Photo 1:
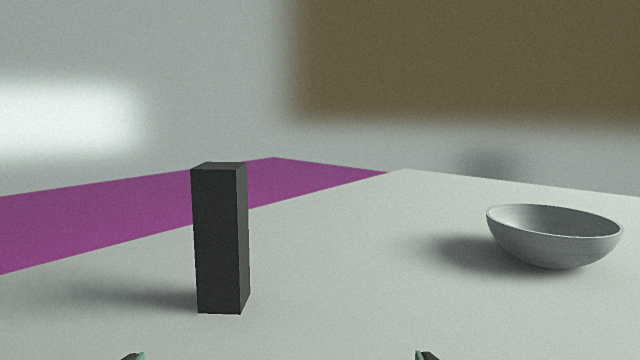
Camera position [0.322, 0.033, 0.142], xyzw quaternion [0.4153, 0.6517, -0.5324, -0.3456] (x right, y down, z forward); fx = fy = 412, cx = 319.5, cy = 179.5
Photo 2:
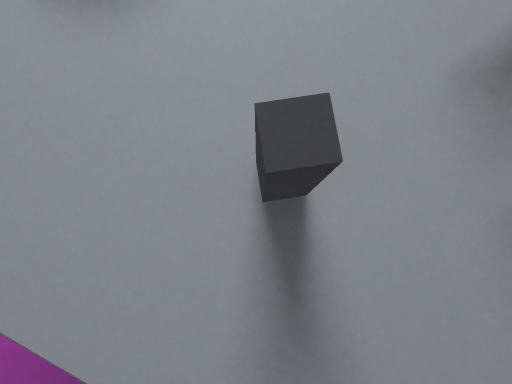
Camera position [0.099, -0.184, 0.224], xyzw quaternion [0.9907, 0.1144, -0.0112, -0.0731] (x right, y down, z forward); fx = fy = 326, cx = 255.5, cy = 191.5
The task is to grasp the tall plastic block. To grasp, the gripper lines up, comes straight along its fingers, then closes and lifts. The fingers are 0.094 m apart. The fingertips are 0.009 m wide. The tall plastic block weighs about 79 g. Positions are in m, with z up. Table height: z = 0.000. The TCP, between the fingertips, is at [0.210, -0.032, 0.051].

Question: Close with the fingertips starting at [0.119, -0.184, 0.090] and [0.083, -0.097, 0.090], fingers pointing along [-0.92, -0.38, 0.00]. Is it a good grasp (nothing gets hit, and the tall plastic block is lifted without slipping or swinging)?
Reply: Yes
